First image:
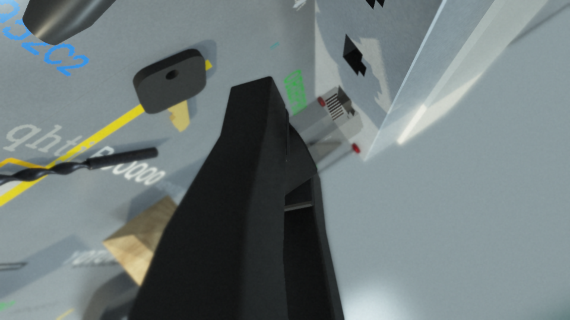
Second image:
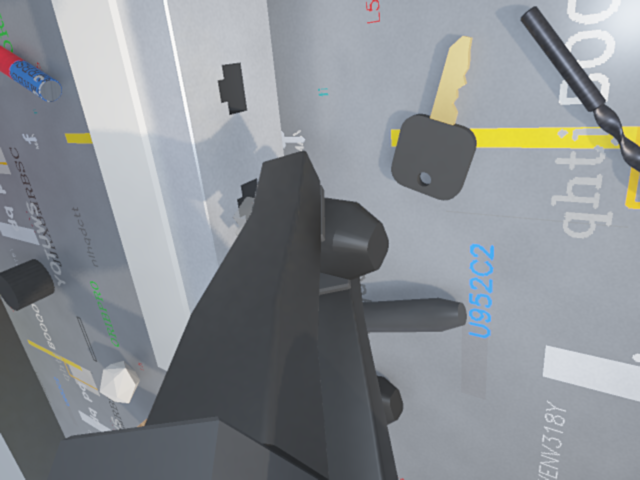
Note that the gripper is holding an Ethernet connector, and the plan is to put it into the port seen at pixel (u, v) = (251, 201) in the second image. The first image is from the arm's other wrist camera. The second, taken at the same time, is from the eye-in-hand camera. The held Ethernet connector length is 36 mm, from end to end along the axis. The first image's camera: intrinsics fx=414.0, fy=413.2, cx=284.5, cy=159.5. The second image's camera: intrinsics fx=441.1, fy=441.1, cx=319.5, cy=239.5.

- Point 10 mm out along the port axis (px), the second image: (279, 206)
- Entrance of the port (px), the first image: (352, 55)
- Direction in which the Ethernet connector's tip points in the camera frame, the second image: [-0.83, -0.17, 0.53]
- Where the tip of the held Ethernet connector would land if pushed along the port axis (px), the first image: (378, 89)
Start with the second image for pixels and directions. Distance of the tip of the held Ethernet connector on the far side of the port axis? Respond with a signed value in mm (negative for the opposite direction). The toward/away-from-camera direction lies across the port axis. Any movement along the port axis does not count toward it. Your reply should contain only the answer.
-10.1
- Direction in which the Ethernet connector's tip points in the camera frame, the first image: [0.82, -0.56, 0.07]
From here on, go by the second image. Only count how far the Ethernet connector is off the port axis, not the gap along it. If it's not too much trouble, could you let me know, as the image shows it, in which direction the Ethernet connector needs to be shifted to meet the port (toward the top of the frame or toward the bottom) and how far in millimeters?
Toward the top of the frame, 5.3 mm
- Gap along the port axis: 9.0 mm
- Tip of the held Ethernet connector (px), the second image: (249, 221)
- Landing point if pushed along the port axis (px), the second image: (223, 216)
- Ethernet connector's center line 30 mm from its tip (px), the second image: (352, 241)
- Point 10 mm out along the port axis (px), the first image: (319, 76)
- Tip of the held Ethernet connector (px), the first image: (349, 108)
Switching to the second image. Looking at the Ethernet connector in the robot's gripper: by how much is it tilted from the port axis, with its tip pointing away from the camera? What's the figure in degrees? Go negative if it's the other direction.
1
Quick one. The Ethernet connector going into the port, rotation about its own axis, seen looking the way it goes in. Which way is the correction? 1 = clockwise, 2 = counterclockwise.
1
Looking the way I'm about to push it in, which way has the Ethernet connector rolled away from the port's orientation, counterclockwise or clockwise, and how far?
Counterclockwise, 30°.
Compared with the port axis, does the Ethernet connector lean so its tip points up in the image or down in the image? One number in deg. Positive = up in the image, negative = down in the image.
0
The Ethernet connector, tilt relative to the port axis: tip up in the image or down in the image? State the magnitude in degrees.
0°
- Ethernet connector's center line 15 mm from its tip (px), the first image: (299, 142)
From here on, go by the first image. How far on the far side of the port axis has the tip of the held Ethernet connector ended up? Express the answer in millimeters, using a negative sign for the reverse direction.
-3.7
